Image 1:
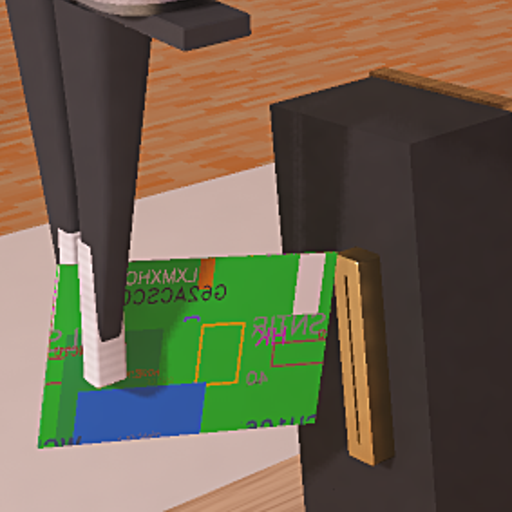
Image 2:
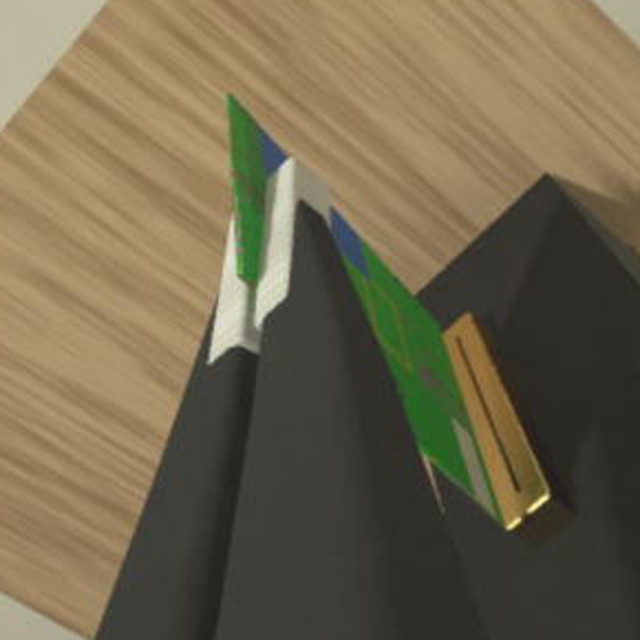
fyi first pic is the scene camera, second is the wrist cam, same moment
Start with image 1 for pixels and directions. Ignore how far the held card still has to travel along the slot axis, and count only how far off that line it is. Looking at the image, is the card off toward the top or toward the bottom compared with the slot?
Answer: It's off toward the top of the image.
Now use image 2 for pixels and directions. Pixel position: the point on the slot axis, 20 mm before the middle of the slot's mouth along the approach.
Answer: [425, 358]
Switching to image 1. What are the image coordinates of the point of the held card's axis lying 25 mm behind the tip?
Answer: [249, 343]
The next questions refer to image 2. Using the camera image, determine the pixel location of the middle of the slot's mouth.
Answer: [483, 404]
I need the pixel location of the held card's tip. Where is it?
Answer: [466, 414]
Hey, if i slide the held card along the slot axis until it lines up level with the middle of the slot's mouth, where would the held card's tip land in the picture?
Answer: [495, 436]
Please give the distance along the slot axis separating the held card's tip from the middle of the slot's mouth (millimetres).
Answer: 9.3
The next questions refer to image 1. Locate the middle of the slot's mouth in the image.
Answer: [352, 360]
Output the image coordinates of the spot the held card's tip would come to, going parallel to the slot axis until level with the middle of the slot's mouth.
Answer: [350, 328]
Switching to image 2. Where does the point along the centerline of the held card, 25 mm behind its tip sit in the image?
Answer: [409, 354]
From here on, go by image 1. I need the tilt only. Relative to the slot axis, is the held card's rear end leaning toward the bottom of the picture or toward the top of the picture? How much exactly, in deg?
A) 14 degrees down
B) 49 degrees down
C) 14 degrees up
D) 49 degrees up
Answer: C
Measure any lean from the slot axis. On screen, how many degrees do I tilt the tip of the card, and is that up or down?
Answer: 14°, up
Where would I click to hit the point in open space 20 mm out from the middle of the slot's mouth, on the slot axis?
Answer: [298, 381]
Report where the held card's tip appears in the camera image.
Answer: [325, 337]
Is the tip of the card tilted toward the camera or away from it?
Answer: toward
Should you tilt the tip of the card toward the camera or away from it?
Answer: away
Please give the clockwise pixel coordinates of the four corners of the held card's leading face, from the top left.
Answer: [336, 255], [337, 256], [315, 418], [314, 417]
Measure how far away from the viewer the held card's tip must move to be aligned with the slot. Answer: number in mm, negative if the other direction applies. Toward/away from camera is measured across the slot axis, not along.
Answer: 4.9
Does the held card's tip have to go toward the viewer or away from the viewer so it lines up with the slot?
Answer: away
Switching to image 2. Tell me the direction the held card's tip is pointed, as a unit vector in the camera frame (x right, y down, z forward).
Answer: [0.58, 0.68, 0.46]
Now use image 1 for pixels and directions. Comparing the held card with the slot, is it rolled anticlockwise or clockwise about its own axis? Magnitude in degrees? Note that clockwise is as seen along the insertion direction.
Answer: 6 degrees clockwise
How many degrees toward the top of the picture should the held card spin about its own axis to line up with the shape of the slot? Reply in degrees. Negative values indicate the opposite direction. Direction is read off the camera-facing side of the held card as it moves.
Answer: 6
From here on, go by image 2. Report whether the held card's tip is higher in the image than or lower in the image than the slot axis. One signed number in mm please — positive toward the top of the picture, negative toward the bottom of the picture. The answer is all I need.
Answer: -4.1
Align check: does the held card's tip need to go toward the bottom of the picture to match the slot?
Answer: no
